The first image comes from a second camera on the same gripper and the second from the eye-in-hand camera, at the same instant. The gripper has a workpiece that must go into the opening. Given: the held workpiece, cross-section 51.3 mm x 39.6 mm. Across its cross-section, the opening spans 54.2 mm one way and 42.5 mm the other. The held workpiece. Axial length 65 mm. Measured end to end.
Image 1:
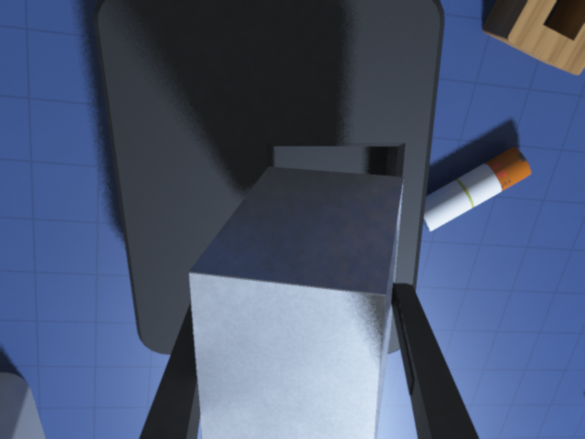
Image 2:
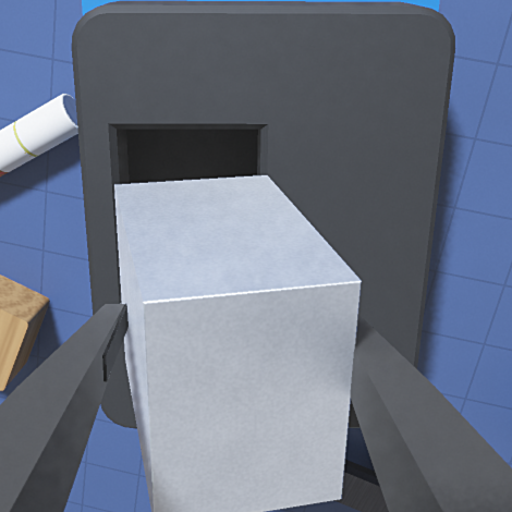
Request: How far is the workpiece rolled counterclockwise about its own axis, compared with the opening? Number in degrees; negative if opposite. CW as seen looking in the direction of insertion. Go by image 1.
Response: 0
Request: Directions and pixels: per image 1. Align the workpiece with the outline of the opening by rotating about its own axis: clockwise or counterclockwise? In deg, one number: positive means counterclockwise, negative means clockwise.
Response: 0
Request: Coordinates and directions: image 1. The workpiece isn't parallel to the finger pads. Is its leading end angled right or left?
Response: Right
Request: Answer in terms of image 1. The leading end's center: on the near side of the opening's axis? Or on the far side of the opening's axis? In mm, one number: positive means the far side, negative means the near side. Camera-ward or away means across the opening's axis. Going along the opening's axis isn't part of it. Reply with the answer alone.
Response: -4.9
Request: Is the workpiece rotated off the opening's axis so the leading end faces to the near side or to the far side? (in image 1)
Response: Far side
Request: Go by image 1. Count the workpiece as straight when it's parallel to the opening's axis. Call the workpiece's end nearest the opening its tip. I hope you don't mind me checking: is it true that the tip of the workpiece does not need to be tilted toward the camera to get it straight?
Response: No
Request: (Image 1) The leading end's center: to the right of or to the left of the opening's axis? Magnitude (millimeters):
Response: 1.6 mm left
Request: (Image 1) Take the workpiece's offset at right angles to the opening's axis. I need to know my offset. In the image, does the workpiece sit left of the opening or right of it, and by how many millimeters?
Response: Left of it, 1.6 mm
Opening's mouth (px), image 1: (333, 220)
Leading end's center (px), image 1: (332, 249)
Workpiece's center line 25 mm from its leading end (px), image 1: (317, 291)
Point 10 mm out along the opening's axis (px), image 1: (335, 233)
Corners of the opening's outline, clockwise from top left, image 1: (272, 148), (399, 148), (387, 285), (274, 285)
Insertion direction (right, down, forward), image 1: [0.00, -0.45, 0.90]
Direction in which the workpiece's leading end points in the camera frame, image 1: [0.22, -0.41, 0.89]
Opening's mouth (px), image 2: (190, 218)
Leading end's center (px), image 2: (193, 270)
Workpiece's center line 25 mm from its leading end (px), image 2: (212, 313)
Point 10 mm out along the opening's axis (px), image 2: (188, 229)
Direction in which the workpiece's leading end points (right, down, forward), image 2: [-0.22, -0.41, 0.89]
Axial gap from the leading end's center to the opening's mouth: 29.3 mm
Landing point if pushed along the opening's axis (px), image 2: (197, 232)
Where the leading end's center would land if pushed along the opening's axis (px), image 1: (327, 208)
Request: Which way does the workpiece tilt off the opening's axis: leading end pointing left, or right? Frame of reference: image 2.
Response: Left
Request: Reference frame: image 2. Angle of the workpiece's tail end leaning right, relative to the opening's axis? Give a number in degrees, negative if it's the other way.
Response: 13
